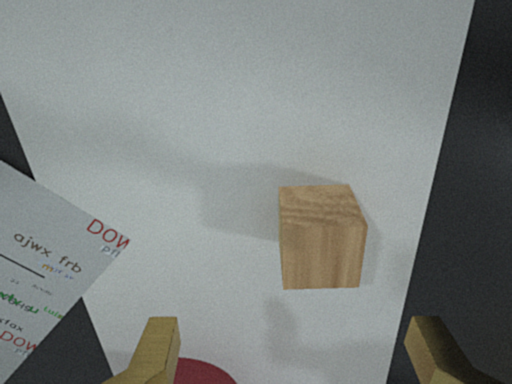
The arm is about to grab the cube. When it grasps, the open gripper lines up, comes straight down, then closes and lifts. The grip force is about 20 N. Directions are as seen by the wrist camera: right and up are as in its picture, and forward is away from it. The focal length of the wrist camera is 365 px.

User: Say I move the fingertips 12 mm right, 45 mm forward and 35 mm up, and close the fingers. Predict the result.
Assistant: It's held firmly, and lifts cleanly.

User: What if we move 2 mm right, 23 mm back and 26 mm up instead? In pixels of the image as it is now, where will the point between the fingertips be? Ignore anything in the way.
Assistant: (307, 271)

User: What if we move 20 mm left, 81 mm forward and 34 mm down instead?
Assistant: (245, 335)

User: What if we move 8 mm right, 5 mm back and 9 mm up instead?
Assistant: (318, 309)
